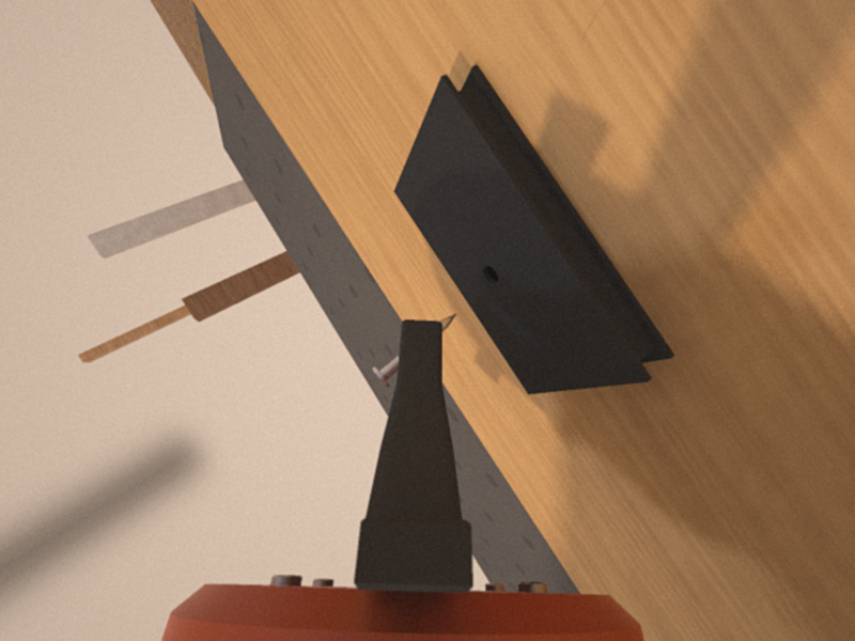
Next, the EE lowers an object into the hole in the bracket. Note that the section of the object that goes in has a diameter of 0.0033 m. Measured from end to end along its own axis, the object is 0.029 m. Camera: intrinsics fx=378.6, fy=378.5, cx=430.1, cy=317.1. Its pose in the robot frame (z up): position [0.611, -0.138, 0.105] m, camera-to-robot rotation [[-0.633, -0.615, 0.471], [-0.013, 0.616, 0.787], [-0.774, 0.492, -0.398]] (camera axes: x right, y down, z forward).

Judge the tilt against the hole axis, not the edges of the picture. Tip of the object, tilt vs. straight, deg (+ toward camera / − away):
15°

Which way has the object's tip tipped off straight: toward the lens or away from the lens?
Toward the lens, by 15°.

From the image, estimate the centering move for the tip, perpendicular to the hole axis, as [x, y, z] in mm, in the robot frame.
[-0.4, -9.1, 0.0]

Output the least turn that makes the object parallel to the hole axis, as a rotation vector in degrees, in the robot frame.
[17, -1, 0]

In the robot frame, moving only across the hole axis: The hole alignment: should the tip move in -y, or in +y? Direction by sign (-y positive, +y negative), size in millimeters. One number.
9

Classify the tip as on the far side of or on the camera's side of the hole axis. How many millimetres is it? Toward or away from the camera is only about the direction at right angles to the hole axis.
Far side, 8 mm

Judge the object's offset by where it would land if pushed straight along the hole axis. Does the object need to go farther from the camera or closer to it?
Closer to the camera, by 8 mm.

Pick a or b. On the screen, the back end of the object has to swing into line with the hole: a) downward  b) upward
b

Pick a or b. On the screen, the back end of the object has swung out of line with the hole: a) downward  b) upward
a

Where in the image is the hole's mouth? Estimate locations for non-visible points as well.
(490, 274)

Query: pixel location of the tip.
(455, 314)

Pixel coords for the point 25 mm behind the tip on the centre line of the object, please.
(390, 369)

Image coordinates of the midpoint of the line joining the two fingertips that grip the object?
(420, 344)

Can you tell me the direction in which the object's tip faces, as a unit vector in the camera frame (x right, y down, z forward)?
[0.76, -0.63, 0.14]

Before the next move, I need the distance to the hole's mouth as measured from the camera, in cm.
11.2 cm

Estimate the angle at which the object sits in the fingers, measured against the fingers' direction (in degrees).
52 degrees

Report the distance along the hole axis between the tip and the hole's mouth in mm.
12 mm

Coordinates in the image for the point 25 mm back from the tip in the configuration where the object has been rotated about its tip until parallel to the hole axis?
(386, 359)

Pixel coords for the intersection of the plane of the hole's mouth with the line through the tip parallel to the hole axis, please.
(485, 294)
